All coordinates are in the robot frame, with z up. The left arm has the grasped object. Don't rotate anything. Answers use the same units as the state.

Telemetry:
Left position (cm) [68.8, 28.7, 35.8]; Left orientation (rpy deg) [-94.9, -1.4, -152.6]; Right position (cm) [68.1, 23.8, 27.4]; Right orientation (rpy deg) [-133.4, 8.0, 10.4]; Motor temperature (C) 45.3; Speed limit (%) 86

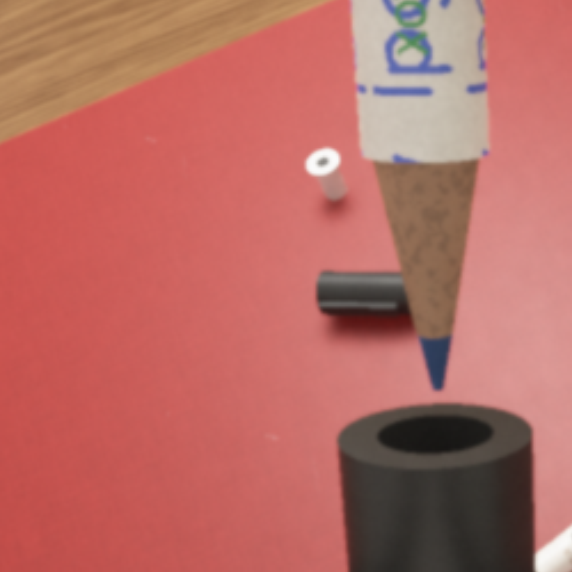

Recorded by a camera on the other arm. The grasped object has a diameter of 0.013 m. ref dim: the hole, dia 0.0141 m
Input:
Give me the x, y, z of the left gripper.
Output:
[68.8, 28.7, 35.8]

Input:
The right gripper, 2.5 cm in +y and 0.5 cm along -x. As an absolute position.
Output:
[67.6, 26.3, 27.4]
